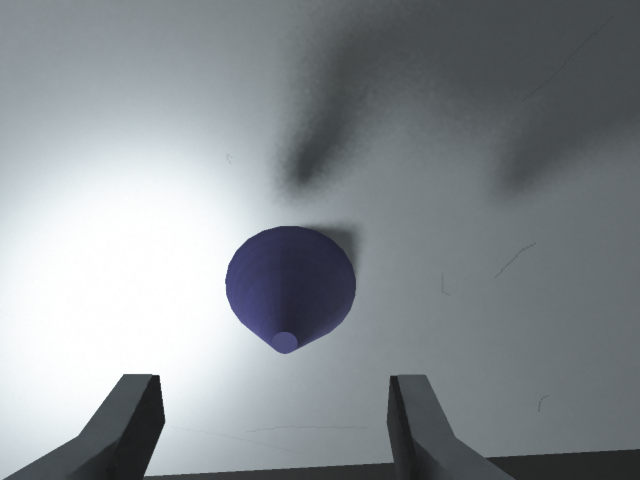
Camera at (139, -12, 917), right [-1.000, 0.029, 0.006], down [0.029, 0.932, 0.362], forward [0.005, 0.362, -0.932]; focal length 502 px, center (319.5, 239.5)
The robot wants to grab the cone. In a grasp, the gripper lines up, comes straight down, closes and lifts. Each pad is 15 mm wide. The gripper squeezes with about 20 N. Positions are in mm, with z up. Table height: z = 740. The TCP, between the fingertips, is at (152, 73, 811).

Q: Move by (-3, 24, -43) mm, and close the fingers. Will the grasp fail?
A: Yes.
